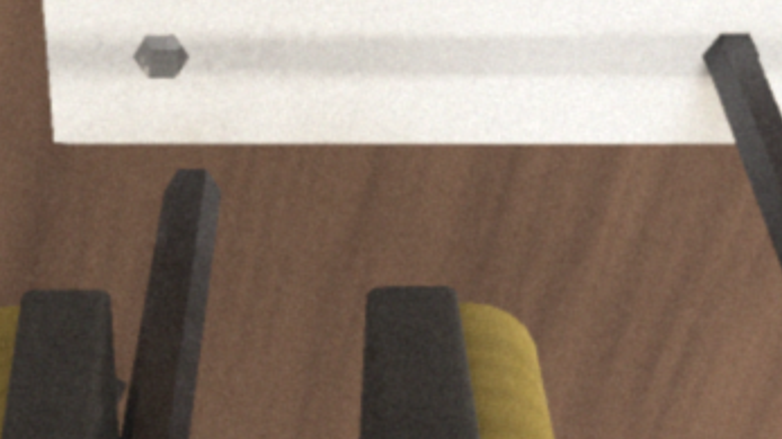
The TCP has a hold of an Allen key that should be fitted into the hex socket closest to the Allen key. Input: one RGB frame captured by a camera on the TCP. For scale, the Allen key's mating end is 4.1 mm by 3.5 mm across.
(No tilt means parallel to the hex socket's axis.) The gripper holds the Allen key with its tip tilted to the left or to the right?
The tip is tilted to the right.

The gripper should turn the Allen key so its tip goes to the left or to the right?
So the tip goes to the left.

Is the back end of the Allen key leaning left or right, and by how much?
Left, 2°

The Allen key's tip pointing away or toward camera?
away

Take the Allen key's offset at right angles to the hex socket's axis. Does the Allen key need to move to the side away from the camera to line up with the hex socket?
No

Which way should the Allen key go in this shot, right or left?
It should go left.

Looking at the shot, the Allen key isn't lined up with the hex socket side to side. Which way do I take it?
Left
